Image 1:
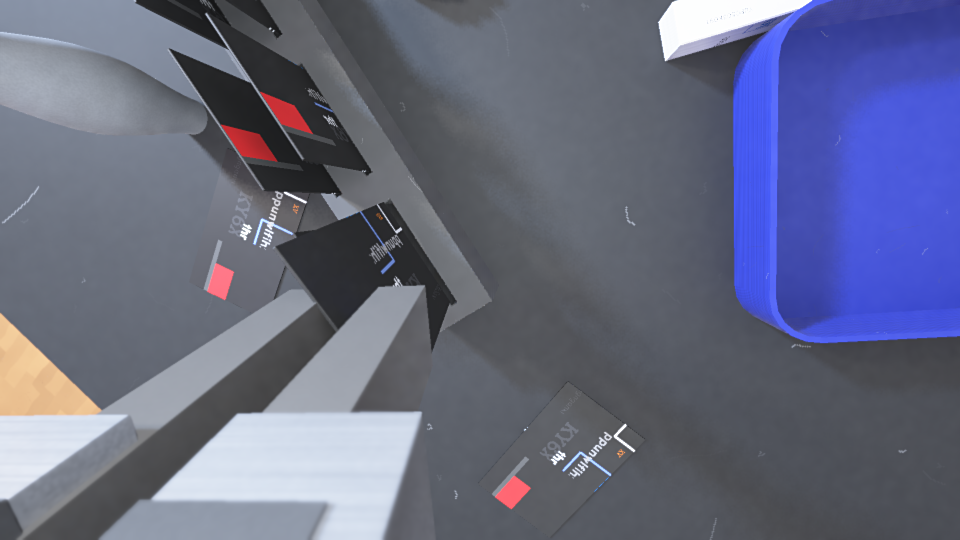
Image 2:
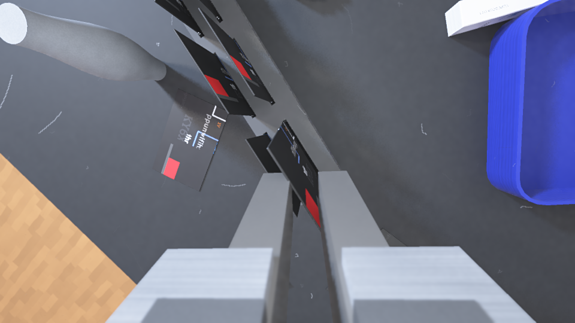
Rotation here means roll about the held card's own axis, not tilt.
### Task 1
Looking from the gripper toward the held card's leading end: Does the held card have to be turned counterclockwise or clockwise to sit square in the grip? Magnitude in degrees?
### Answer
clockwise, 29 degrees
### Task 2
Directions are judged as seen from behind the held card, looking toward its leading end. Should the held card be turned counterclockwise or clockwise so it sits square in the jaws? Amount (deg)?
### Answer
clockwise, 29 degrees
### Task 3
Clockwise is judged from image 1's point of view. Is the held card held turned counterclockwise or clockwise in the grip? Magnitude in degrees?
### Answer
counterclockwise, 29 degrees
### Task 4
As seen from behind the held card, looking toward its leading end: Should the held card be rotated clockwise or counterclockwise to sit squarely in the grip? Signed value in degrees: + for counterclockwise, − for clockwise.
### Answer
-29
